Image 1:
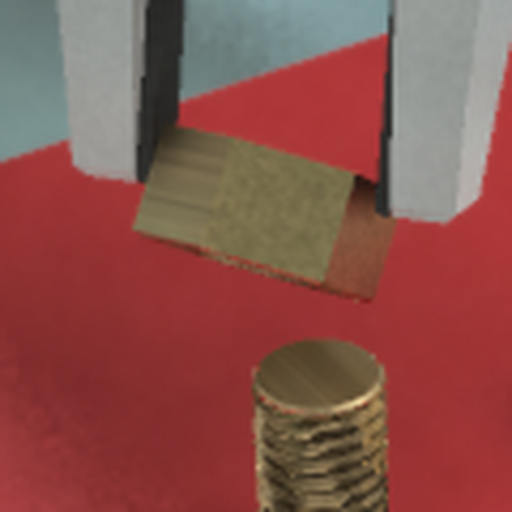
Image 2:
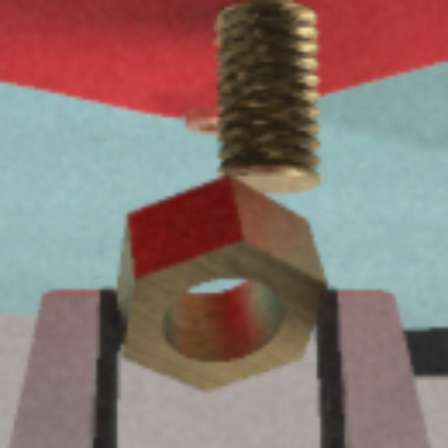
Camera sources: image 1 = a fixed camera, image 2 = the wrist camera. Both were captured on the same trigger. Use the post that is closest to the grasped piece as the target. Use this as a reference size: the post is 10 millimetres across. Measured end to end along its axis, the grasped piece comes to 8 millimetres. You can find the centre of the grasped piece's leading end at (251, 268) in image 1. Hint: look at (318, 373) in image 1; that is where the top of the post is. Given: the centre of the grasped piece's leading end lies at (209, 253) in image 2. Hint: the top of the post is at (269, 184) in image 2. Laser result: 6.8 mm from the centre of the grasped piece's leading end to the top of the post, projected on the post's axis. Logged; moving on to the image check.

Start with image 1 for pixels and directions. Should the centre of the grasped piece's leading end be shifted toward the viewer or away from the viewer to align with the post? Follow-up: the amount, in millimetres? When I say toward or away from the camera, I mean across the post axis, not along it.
4 mm toward
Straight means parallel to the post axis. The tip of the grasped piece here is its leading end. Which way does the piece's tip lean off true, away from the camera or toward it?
Toward
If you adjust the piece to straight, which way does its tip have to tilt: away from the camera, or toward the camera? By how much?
Away from the camera, 35 degrees
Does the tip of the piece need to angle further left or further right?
Further right
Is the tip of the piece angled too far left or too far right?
Too far left
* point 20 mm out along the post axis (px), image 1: (310, 141)
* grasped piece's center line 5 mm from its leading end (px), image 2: (217, 292)
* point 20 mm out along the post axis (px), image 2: (272, 400)
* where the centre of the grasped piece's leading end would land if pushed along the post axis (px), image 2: (209, 179)
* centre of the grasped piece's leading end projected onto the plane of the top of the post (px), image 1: (255, 345)
